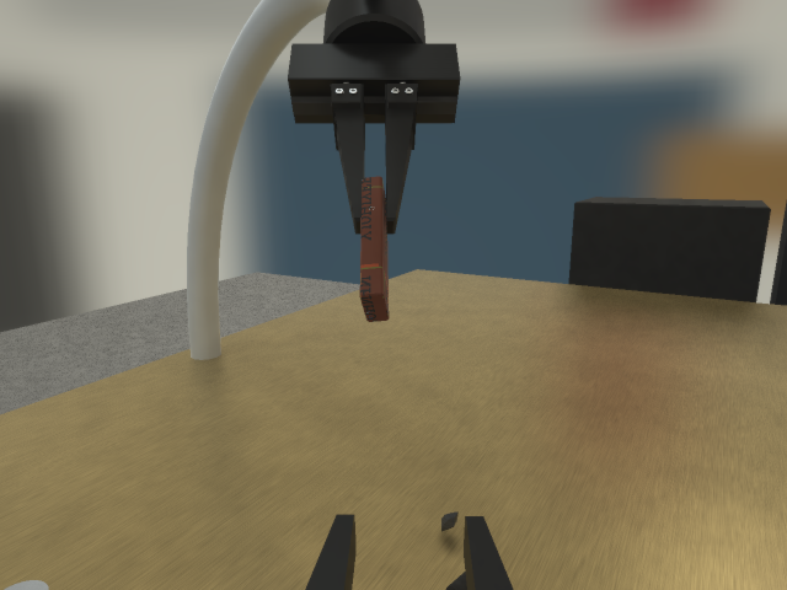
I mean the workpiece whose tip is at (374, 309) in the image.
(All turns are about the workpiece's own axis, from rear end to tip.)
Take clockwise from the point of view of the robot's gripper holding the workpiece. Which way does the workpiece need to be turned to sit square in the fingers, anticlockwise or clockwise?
anticlockwise
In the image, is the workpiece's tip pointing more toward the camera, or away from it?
toward
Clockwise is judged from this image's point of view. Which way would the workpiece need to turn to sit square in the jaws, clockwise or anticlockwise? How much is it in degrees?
7 deg clockwise
